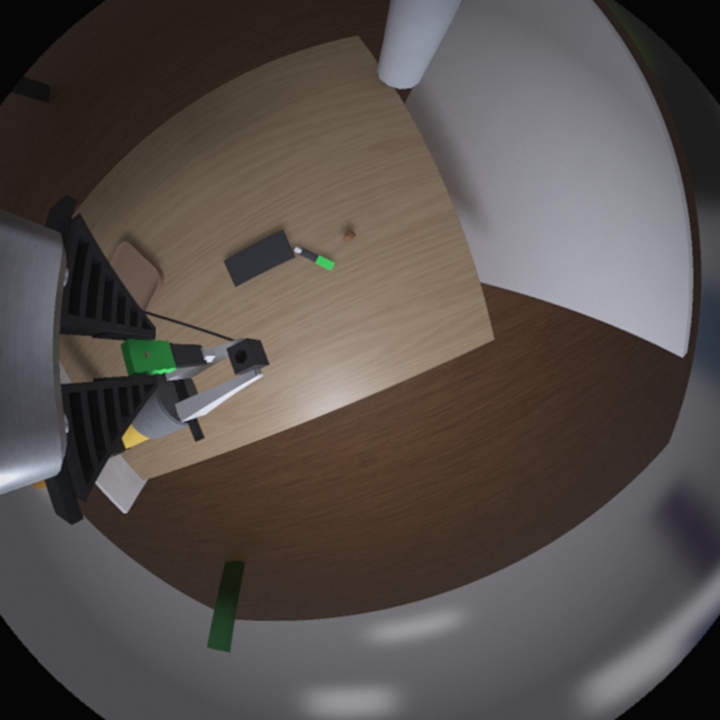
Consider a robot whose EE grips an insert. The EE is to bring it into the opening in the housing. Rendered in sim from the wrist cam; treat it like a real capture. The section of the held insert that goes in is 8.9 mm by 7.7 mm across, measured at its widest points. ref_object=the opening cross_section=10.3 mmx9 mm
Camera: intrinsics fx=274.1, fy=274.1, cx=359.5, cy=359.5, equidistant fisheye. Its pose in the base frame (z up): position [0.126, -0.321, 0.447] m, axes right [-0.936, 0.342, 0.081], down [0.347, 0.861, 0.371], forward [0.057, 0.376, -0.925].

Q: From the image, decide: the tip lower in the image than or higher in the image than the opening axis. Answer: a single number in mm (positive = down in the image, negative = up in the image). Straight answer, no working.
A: 0

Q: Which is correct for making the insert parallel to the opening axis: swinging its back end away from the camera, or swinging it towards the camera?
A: Away

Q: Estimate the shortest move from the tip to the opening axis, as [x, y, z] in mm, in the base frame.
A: [-7.1, 3.2, 1.2]

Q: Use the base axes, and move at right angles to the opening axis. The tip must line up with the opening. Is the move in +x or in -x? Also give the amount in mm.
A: -x, 7 mm

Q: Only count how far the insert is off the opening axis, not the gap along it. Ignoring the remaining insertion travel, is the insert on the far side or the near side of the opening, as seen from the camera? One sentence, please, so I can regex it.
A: It is on the far side.

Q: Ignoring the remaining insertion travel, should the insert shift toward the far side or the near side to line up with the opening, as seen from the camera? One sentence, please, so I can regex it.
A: It should shift toward the near side.

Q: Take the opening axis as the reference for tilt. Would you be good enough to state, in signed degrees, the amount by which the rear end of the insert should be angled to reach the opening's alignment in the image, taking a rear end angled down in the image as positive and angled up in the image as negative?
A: -2°

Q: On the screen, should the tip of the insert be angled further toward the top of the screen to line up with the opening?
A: No

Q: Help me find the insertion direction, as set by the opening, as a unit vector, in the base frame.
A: [0.02, 0.39, -0.92]

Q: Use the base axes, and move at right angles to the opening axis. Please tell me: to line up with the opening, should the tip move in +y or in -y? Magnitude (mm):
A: +y, 3 mm

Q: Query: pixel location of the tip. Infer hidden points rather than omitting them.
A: (209, 354)

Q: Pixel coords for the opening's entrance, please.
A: (240, 356)

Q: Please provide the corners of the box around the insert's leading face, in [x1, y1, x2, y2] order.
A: [203, 348, 214, 361]

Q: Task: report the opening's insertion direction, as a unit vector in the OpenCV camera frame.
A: [0.04, 0.00, 1.00]

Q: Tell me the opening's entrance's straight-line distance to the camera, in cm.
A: 18.7 cm

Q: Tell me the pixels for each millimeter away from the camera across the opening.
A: 1.3

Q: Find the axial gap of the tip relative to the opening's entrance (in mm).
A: 27 mm

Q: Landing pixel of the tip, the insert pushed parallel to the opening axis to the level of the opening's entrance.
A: (230, 355)

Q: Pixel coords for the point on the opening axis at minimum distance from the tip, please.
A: (220, 355)

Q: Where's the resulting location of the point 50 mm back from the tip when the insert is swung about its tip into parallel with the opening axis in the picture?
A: (149, 352)
